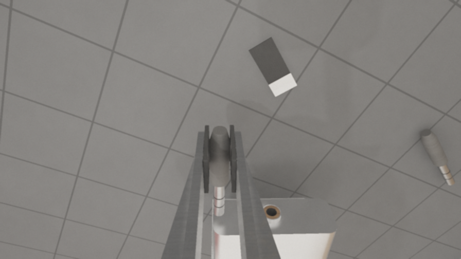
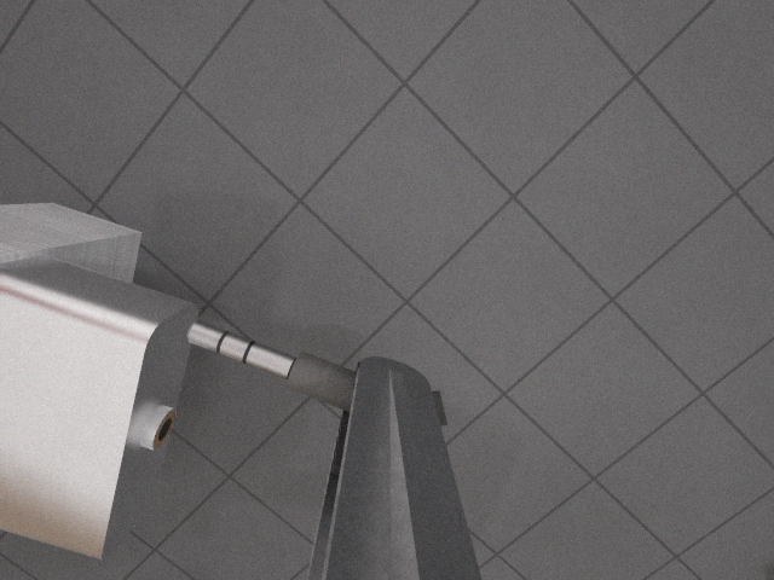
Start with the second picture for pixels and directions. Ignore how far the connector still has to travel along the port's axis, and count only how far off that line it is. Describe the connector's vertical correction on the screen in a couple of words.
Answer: Move it down

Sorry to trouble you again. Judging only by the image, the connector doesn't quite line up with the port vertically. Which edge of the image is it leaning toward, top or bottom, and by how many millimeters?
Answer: Top, 27.0 mm

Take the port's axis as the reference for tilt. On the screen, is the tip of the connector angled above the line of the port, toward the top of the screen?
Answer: Yes

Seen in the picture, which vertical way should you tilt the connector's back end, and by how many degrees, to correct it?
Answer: Up, 3.3°

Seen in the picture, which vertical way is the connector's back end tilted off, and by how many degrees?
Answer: Down, 3.3°

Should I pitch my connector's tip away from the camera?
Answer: No.

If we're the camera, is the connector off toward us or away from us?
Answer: toward us

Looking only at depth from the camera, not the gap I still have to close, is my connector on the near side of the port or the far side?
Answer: It's on the near side.

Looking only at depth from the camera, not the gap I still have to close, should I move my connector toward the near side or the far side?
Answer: Toward the far side.
